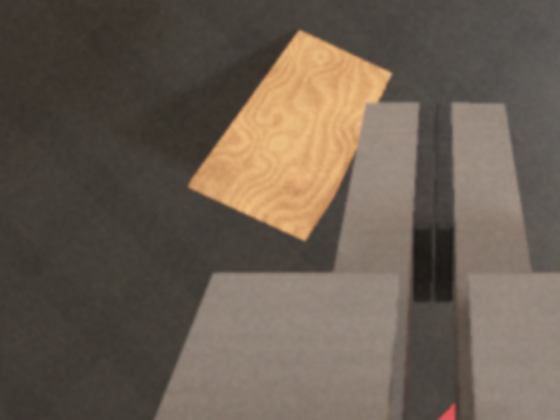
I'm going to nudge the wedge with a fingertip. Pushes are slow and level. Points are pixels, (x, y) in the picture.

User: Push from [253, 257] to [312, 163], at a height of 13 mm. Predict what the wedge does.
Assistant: It slides, and turns counterclockwise by about 25° (seen from above).
